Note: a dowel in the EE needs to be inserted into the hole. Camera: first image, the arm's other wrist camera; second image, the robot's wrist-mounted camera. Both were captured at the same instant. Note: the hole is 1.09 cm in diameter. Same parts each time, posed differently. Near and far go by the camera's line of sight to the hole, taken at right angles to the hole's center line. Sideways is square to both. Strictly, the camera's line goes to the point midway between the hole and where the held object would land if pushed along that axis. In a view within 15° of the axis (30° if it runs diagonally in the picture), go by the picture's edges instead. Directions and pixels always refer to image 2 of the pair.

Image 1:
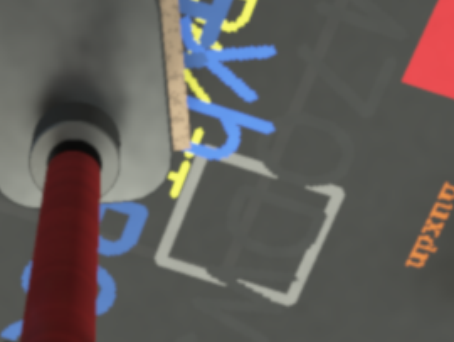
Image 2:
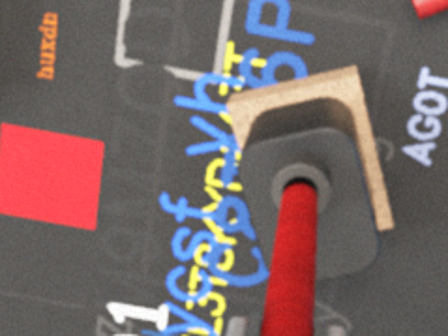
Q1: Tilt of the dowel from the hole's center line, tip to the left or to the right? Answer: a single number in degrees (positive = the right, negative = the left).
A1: 0

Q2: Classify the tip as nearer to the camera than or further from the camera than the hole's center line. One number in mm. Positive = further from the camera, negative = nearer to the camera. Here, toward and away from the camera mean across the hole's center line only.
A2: 0

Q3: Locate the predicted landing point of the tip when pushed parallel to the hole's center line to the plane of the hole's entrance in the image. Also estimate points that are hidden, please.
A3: (300, 193)

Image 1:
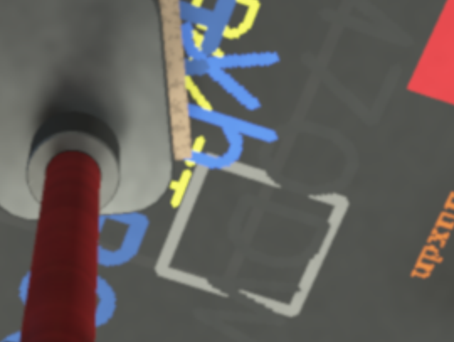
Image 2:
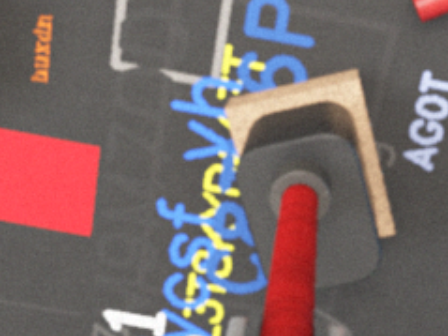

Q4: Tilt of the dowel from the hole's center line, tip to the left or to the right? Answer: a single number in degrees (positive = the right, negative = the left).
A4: 0

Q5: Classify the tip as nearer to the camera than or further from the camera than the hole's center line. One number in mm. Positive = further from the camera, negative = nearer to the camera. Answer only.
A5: 0

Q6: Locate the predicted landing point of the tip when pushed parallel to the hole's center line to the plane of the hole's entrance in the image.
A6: (300, 200)

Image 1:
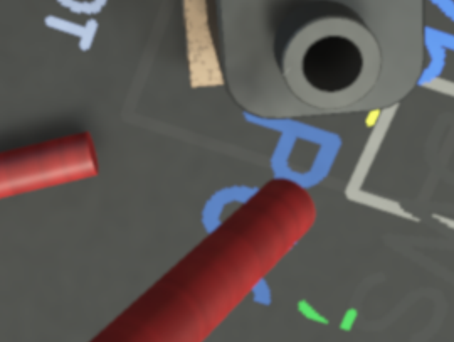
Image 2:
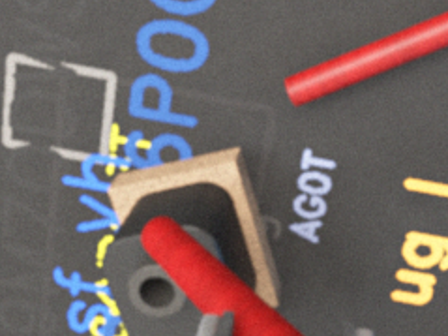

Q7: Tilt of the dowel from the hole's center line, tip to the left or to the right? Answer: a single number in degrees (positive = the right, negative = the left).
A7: -28

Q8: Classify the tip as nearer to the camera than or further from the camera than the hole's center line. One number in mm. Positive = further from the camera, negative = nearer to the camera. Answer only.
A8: -24

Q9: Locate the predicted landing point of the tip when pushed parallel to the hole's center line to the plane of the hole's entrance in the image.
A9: (168, 219)

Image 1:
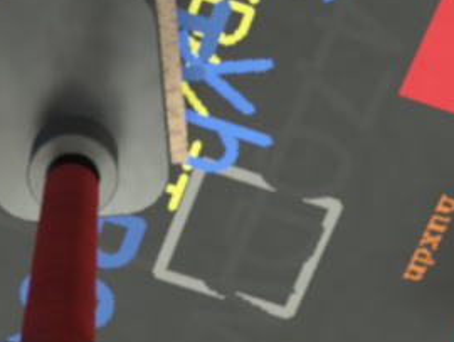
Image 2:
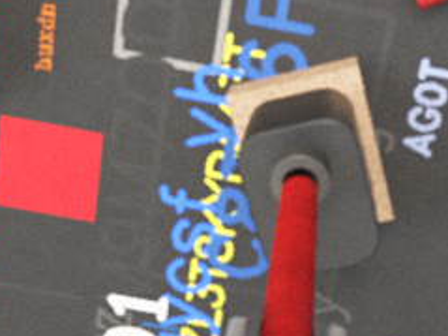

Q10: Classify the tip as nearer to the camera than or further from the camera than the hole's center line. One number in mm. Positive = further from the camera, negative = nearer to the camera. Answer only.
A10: 0

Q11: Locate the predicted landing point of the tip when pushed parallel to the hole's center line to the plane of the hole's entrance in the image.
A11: (300, 184)

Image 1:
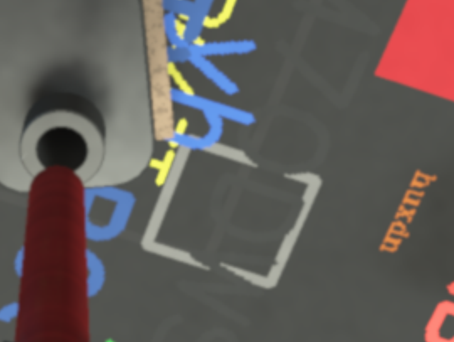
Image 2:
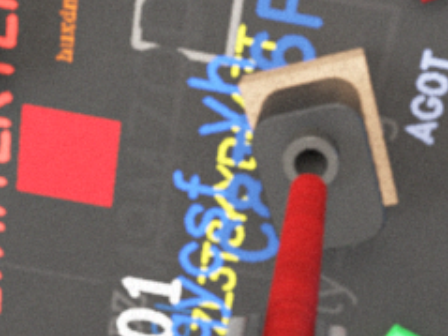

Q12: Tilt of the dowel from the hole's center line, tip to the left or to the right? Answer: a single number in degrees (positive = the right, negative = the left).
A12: 2

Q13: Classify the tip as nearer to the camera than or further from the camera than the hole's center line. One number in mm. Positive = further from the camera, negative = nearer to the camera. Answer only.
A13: 0

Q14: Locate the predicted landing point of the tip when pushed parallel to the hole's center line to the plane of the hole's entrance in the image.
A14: (310, 164)

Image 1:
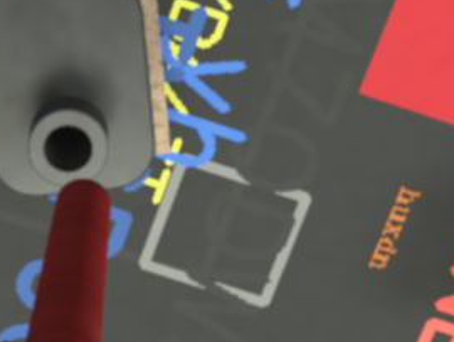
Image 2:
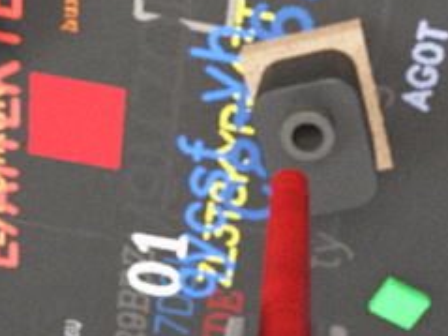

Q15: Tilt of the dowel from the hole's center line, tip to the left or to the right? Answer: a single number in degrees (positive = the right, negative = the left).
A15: -3

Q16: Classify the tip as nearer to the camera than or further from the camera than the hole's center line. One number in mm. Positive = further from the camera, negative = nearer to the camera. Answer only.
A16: 1

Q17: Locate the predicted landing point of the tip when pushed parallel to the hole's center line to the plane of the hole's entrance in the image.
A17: (296, 137)
